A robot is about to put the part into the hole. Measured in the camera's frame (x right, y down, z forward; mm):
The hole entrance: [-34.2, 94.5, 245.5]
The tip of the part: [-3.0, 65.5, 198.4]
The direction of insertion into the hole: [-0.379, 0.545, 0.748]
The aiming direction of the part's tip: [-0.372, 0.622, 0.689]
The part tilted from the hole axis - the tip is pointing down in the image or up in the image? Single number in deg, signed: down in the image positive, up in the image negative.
6

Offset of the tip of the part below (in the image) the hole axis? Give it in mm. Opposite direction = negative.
4.3

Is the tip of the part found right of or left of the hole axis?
right
